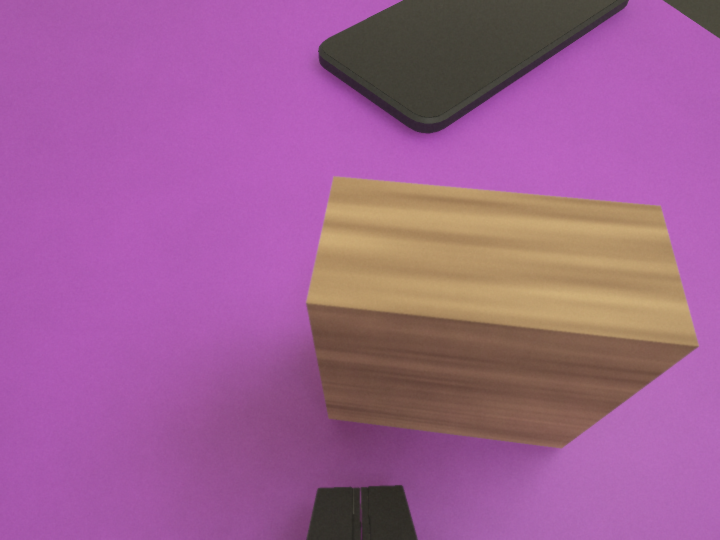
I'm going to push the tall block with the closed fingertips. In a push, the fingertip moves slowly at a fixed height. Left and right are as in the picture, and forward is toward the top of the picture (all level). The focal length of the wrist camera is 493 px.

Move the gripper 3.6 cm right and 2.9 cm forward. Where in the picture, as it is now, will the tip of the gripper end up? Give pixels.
(492, 397)

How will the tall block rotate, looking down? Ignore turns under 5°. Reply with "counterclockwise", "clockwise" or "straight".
counterclockwise
